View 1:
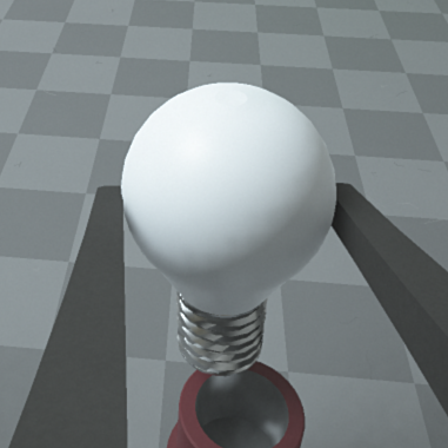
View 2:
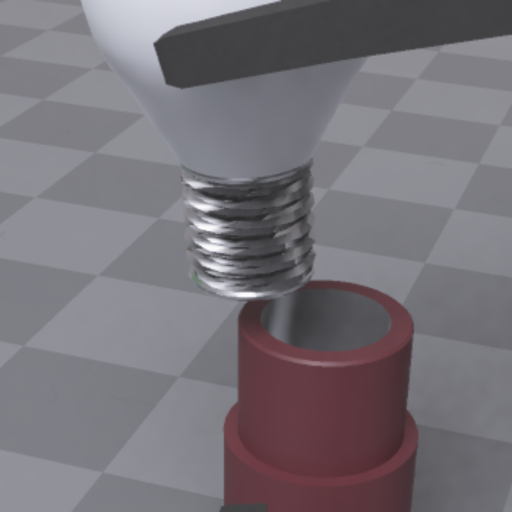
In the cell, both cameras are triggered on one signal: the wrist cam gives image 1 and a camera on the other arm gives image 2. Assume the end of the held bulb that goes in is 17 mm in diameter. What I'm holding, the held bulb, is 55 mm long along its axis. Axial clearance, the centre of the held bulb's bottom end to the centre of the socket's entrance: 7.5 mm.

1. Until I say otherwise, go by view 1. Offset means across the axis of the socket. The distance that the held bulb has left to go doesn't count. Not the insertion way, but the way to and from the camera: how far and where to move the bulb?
8.3 mm closer to the camera
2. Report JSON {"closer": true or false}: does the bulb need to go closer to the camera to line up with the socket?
{"closer": true}
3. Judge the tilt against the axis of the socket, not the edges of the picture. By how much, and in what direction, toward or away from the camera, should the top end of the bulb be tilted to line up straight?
2° toward the camera
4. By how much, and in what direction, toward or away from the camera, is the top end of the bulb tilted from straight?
2° away from the camera
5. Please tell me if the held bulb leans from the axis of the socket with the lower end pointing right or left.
Right
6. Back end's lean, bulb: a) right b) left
b
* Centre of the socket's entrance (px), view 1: (241, 409)
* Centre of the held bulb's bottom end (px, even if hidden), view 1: (219, 342)
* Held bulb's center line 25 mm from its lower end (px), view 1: (223, 247)
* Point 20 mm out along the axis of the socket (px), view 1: (252, 342)
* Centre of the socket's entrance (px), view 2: (326, 318)
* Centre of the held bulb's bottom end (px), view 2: (252, 272)
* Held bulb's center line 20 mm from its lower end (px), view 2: (244, 127)
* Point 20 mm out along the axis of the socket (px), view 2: (332, 180)
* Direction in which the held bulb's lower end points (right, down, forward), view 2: [0.02, 0.83, 0.56]
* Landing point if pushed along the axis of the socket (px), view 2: (252, 323)
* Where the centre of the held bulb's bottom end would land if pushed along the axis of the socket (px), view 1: (216, 366)
